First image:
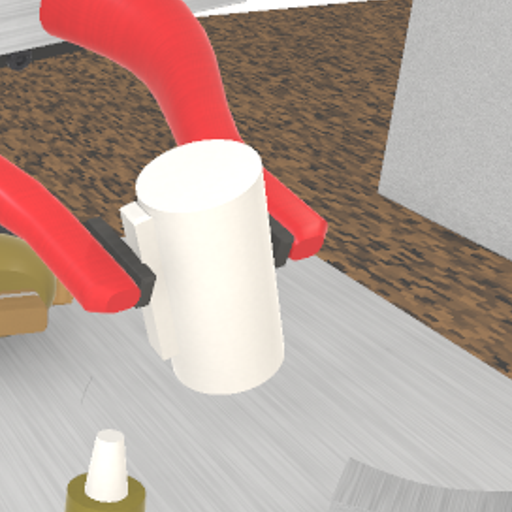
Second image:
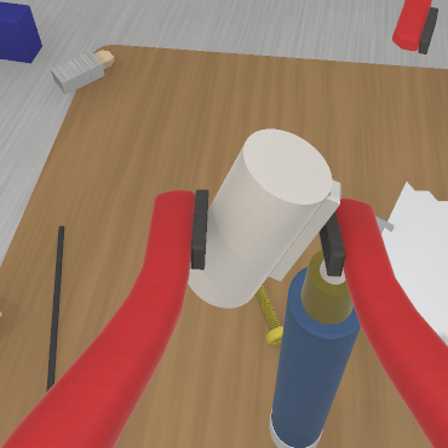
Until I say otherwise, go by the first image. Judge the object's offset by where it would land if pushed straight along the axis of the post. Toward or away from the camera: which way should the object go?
Toward the camera
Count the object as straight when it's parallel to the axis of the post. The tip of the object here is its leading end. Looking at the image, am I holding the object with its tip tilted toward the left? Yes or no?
No
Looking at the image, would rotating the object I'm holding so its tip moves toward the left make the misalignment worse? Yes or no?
No
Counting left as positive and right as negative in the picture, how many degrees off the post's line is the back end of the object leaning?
12°
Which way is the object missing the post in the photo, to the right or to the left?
It's missing it to the right.
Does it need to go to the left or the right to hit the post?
left
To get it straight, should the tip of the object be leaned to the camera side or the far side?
Lean it 18° to the camera side.
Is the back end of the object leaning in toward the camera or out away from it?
toward
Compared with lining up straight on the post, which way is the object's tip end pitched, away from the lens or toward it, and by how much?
Away from the lens, 18°
